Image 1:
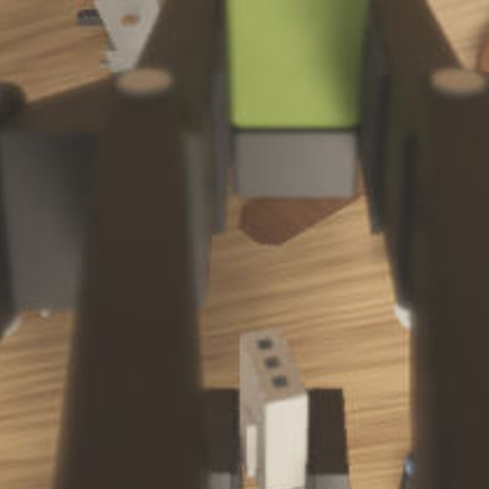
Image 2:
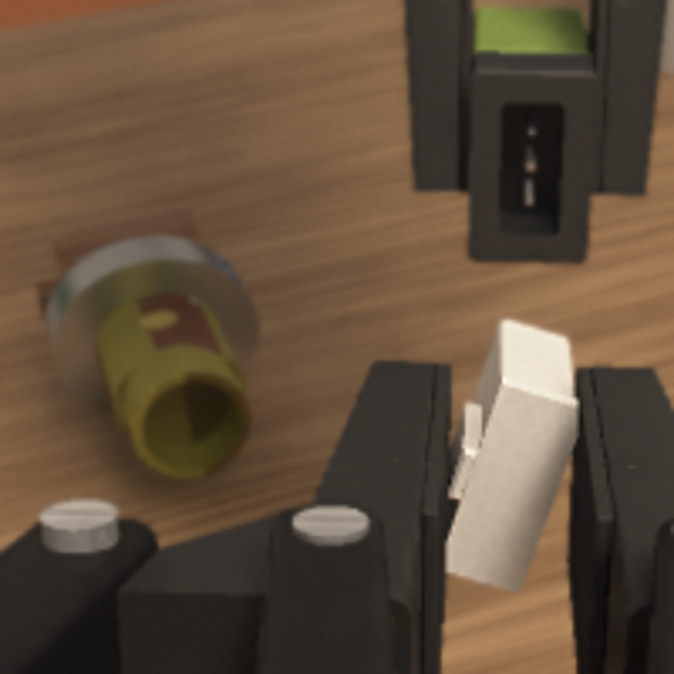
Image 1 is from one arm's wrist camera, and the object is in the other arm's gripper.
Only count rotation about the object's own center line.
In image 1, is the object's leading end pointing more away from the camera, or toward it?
toward

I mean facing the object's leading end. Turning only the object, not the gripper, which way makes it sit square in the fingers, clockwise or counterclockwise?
clockwise

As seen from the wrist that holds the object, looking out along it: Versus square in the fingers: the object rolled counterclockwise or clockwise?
clockwise

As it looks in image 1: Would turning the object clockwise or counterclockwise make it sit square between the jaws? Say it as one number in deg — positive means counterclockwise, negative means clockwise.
-17

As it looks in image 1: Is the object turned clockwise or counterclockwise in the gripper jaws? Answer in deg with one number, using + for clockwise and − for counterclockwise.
-17
